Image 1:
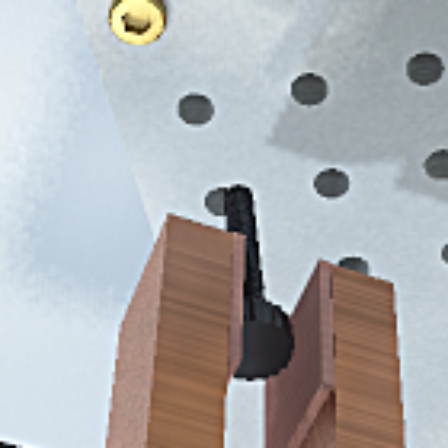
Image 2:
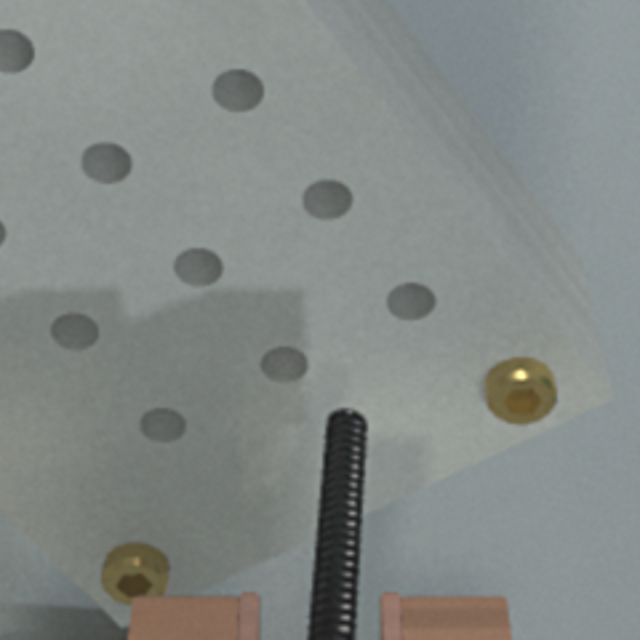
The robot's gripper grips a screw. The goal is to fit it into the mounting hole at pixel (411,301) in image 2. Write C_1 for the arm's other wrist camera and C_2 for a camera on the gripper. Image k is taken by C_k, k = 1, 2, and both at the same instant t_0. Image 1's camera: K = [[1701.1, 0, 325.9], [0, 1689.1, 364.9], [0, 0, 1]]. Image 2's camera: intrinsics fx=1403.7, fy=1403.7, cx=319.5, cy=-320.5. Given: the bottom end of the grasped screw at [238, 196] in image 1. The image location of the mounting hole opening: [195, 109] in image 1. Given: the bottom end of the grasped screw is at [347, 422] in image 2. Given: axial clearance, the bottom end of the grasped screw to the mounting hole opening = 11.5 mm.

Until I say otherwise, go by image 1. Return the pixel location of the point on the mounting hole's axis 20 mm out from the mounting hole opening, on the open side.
[186, 226]
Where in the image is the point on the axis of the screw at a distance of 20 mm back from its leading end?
[251, 327]
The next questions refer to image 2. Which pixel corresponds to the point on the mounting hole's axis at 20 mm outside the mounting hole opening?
[430, 545]
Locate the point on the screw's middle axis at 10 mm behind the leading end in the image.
[336, 560]
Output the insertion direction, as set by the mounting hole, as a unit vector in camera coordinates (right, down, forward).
[0.00, -0.36, 0.93]
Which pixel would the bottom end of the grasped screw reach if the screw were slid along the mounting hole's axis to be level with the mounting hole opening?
[344, 294]
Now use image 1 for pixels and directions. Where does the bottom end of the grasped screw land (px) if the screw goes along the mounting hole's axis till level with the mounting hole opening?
[240, 131]
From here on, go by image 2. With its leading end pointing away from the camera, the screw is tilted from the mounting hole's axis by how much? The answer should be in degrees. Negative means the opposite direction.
-1
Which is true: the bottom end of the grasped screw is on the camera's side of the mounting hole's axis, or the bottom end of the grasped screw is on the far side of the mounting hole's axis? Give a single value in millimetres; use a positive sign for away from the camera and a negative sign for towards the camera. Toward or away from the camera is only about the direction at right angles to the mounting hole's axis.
-1.0
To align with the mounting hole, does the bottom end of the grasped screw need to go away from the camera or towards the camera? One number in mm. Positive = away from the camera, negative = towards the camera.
+1.0
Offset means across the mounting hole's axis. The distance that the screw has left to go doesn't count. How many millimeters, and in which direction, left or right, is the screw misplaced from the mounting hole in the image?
5.1 mm, left
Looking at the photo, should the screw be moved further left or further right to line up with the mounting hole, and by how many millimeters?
Further right, 5.1 mm
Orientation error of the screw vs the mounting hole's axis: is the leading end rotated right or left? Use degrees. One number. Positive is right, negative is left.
+5
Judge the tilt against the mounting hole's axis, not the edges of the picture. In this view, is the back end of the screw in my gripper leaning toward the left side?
Yes
